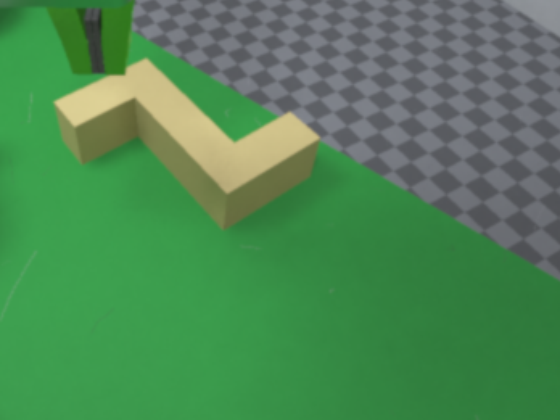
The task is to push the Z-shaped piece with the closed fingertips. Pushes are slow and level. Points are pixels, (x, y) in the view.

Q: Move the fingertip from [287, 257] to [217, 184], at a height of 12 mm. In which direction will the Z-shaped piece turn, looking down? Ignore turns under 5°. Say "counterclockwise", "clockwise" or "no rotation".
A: no rotation
